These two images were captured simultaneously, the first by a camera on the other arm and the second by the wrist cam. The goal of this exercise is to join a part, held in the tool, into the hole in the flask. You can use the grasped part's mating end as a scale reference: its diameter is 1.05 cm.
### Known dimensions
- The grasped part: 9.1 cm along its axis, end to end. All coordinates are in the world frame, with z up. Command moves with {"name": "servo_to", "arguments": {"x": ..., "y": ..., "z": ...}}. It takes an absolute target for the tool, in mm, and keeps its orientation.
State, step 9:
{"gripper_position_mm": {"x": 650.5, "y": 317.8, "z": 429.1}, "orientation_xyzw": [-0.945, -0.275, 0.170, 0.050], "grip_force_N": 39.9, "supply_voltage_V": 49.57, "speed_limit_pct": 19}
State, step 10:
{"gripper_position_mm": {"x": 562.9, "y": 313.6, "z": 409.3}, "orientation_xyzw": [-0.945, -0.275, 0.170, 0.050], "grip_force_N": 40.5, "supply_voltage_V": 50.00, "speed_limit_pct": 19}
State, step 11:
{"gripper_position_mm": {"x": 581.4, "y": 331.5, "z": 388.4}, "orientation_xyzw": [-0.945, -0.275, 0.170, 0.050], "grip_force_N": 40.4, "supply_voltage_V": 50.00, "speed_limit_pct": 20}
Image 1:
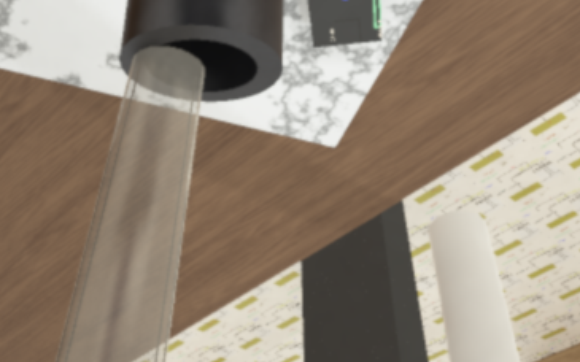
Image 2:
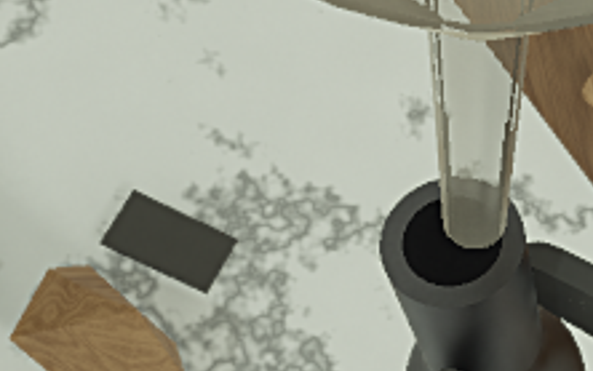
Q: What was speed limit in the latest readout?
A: 20%
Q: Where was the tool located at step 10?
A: {"x": 562.9, "y": 313.6, "z": 409.3}
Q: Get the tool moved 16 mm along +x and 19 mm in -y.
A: {"name": "servo_to", "arguments": {"x": 597.4, "y": 312.5, "z": 388.4}}
